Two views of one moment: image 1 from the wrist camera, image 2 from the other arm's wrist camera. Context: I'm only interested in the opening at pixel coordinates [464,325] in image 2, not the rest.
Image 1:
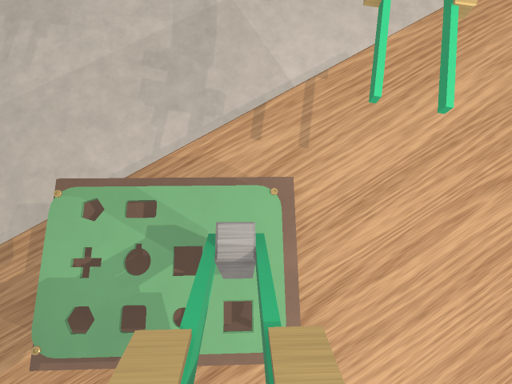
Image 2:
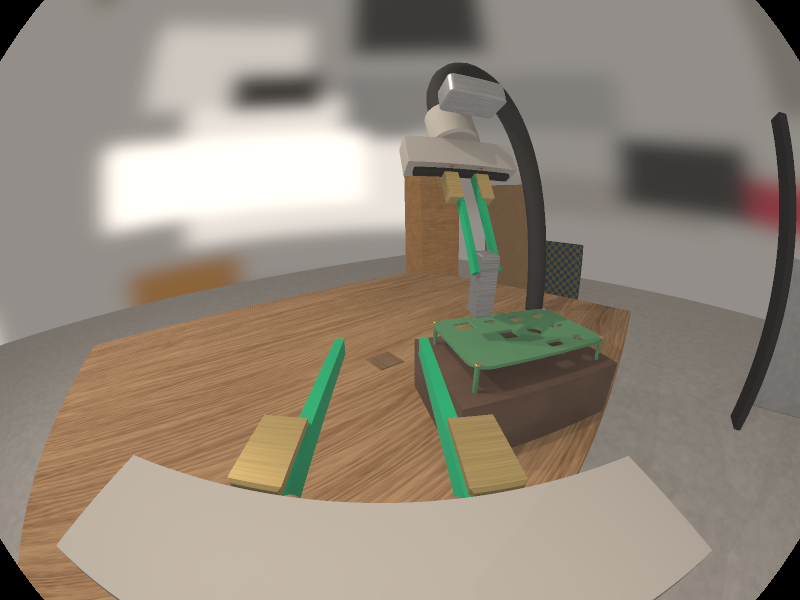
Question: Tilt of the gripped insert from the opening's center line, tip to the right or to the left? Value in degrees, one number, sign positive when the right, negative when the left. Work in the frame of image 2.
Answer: -3.8
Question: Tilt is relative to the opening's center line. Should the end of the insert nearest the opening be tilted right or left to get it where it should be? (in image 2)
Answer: right
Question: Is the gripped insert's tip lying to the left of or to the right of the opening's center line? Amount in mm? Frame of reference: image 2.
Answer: 15.8 mm right
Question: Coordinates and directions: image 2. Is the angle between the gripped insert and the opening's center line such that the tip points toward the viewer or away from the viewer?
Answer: away
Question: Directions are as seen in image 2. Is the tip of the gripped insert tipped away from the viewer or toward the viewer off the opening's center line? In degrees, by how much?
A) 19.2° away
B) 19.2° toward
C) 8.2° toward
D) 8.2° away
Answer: D
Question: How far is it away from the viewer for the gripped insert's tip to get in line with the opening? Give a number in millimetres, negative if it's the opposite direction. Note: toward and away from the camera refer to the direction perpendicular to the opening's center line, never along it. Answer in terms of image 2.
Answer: 32.7
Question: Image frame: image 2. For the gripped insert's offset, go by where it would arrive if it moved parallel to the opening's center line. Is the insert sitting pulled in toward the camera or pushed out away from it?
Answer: Pulled in toward the camera, 32.7 mm.
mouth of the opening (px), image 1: (237, 316)
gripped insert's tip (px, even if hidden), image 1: (238, 264)
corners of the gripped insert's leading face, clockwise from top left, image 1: (225, 251), (250, 251), (250, 276), (225, 277)
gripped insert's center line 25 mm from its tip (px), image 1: (237, 256)
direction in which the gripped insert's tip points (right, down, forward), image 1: [-0.04, 0.39, 0.92]
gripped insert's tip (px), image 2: (479, 313)
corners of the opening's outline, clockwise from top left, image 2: (452, 323), (468, 321), (475, 327), (459, 329)
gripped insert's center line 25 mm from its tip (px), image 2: (482, 291)
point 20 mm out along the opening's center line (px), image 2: (465, 309)
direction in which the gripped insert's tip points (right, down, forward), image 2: [-0.01, 0.91, 0.42]
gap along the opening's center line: 26.4 mm
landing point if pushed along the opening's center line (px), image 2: (477, 337)
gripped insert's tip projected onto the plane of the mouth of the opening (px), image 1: (238, 264)
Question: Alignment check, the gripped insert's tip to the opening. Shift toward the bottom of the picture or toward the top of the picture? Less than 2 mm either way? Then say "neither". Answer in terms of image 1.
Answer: down
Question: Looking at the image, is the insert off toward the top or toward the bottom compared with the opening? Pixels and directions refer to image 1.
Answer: It's off toward the top of the image.
